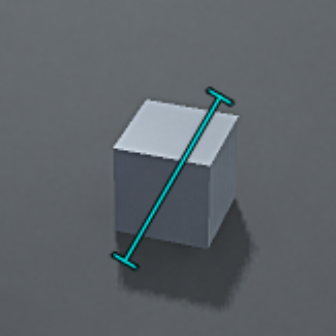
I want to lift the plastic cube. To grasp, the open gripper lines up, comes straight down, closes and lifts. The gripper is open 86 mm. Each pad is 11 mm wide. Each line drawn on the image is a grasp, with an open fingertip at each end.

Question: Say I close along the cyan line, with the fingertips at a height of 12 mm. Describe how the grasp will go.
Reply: It's held firmly, and lifts cleanly.
